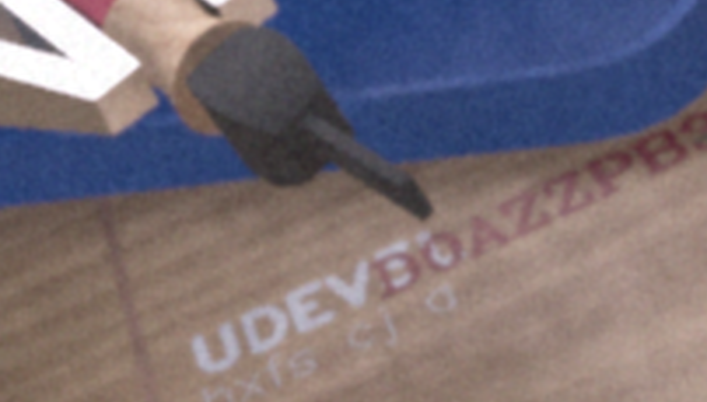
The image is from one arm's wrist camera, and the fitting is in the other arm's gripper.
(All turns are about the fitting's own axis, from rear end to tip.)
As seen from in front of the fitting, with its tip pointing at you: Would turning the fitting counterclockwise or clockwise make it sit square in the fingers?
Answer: Clockwise
